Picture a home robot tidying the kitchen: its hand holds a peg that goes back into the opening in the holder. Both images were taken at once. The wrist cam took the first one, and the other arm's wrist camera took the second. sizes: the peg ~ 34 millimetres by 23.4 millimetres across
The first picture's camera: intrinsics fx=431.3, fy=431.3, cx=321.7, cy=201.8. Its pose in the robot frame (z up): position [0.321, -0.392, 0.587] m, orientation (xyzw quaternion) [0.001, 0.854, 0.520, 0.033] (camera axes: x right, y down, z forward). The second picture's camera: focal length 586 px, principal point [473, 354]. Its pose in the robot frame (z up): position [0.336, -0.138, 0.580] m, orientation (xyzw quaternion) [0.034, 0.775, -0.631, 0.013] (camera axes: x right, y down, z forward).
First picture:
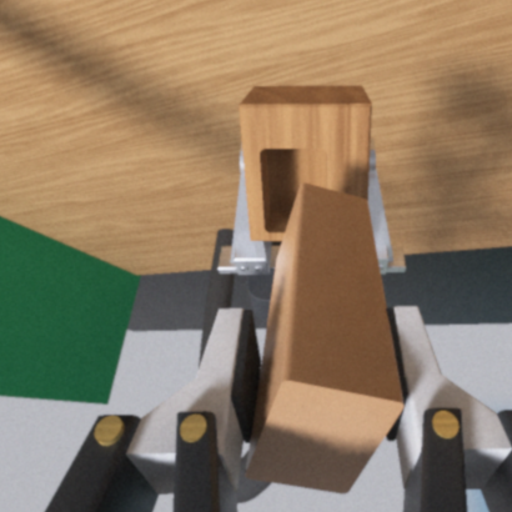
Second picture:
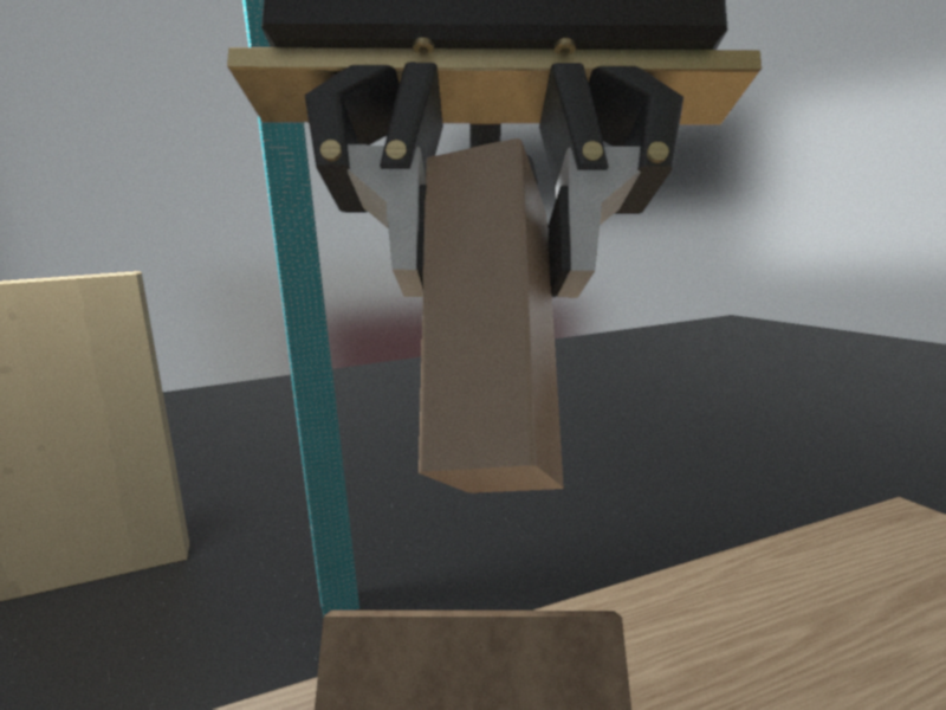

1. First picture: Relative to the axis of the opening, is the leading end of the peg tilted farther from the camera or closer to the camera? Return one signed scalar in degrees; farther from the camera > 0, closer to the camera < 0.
-6
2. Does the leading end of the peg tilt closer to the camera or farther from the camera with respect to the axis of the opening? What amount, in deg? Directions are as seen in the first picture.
6° closer
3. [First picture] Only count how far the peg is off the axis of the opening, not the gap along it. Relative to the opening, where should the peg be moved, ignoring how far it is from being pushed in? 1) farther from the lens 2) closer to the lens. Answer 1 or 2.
2
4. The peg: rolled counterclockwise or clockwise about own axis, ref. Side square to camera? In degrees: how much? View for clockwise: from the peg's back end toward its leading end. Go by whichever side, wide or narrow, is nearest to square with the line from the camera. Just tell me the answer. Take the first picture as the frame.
16° clockwise
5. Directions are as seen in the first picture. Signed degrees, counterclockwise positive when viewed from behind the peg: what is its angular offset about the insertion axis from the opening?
-17
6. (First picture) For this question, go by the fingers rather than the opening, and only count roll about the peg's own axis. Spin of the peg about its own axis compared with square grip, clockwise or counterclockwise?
Clockwise
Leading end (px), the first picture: [320, 231]
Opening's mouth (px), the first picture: [294, 192]
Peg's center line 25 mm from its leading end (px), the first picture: [320, 280]
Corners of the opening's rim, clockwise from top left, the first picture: [259, 148], [327, 148], [327, 232], [264, 233]
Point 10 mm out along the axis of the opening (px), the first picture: [293, 202]
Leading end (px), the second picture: [497, 481]
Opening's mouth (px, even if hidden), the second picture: [447, 616]
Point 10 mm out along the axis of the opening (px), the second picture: [448, 563]
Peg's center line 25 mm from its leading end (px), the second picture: [495, 370]
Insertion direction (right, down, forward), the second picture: [0.00, 0.89, -0.45]
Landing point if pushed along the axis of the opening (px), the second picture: [499, 615]
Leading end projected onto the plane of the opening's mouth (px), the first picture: [320, 200]
